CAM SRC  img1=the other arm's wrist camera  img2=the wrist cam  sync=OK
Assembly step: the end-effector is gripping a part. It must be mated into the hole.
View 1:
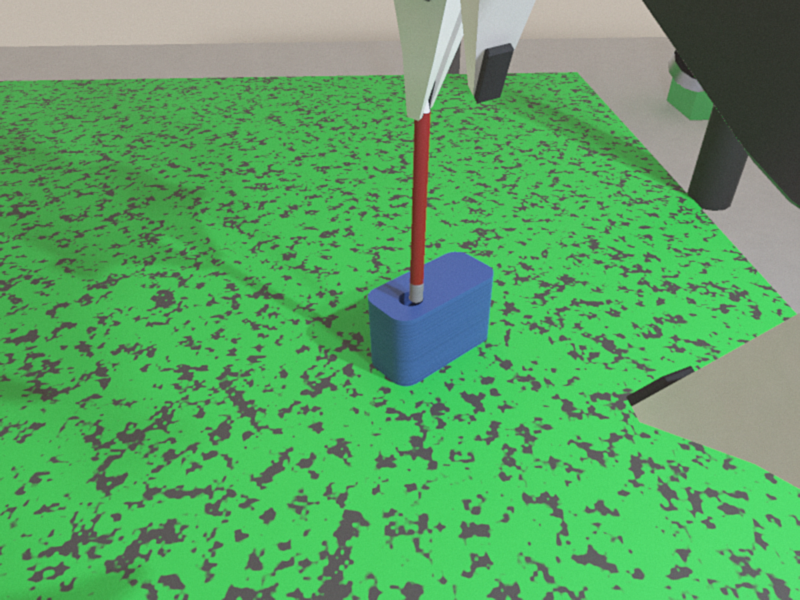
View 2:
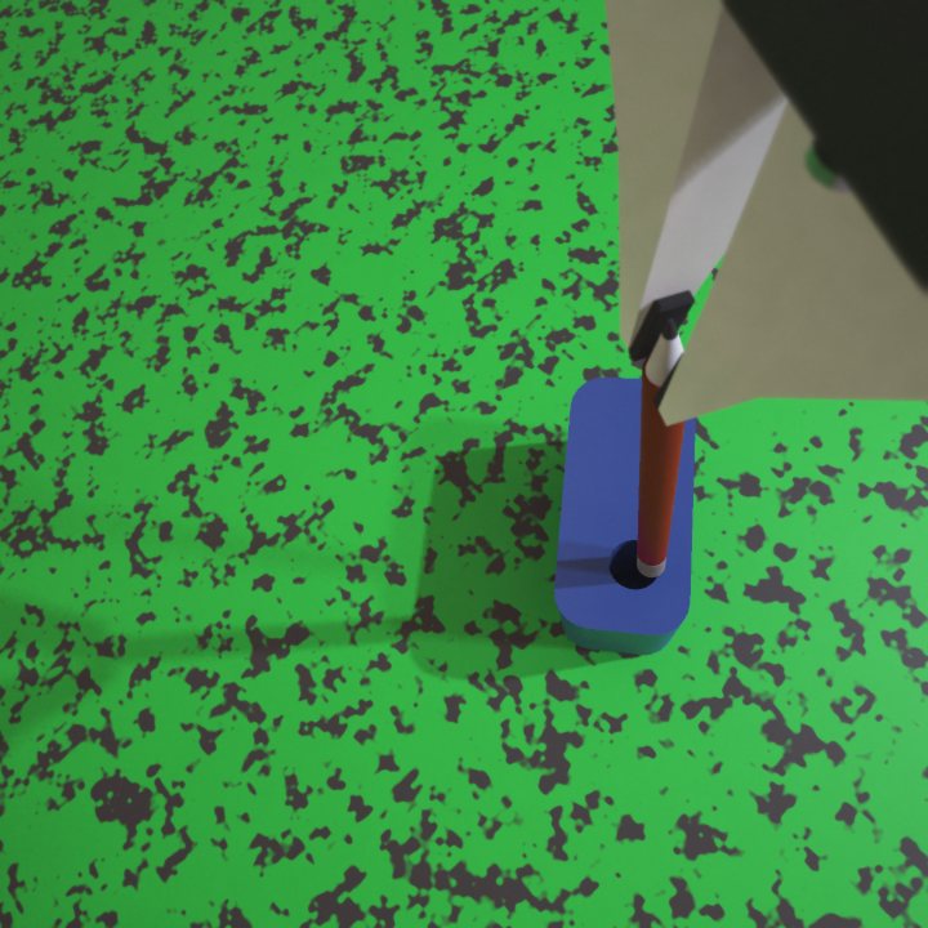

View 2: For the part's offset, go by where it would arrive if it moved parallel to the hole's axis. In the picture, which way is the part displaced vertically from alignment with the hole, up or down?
Down
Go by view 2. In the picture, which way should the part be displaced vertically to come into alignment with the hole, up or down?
Up
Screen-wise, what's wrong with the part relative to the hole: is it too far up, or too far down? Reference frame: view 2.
It's too far down on the screen.
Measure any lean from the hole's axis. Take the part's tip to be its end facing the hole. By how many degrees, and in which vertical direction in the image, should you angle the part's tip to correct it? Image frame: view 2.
4.8° up
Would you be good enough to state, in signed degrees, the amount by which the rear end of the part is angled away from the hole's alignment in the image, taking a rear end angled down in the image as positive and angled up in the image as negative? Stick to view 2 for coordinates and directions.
-4.8°
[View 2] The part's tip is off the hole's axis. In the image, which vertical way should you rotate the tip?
Up
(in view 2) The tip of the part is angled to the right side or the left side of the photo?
It is angled to the right side.
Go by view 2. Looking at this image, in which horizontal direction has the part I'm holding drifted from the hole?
To the right.
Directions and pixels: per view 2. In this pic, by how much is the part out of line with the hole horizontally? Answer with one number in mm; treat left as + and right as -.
-5 mm
